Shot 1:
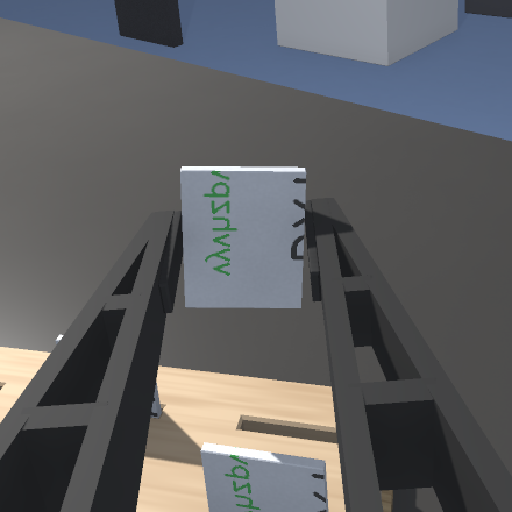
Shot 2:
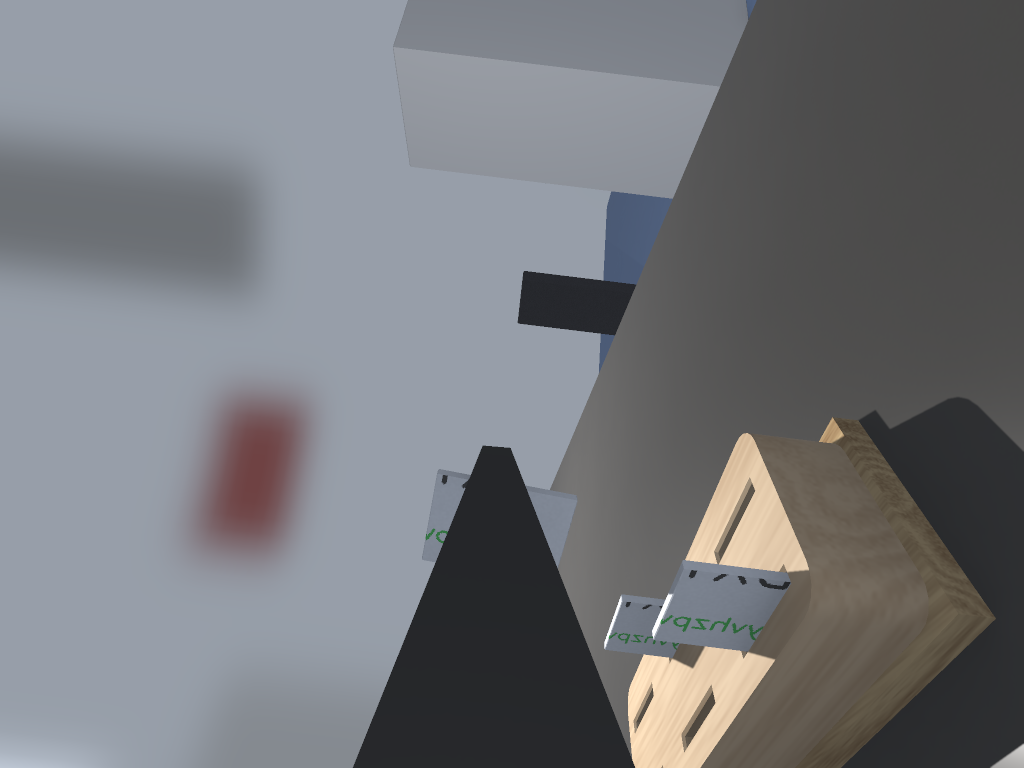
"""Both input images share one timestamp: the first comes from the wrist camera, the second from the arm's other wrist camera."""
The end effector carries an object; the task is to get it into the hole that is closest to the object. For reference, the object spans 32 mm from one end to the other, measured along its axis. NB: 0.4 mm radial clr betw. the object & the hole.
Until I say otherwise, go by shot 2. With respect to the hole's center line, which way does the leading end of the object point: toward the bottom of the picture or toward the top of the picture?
Down
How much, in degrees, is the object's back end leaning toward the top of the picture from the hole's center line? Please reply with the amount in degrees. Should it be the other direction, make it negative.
4
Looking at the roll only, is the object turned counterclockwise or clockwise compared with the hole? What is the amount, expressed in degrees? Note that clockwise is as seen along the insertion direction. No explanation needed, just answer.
13° counterclockwise
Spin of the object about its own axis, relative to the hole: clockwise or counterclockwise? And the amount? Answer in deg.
13° counterclockwise
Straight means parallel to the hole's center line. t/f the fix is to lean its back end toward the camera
false
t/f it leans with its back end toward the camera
true
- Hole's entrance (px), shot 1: (292, 429)
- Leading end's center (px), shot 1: (243, 305)
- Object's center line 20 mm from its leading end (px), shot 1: (243, 222)
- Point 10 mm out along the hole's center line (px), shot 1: (289, 395)
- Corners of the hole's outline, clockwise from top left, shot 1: (242, 417), (346, 431), (344, 442), (239, 427)
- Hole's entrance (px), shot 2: (733, 523)
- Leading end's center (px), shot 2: (565, 540)
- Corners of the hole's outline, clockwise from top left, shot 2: (749, 481), (753, 490), (718, 561), (715, 552)
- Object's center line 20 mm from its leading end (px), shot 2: (480, 525)
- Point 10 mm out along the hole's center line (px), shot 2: (690, 518)
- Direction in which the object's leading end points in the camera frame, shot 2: [0.98, 0.20, 0.05]
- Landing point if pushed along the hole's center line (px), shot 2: (729, 561)
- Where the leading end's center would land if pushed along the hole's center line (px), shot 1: (258, 445)
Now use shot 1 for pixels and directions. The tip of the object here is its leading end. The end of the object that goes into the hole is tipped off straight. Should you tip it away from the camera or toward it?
toward
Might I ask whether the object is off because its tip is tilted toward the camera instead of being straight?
No
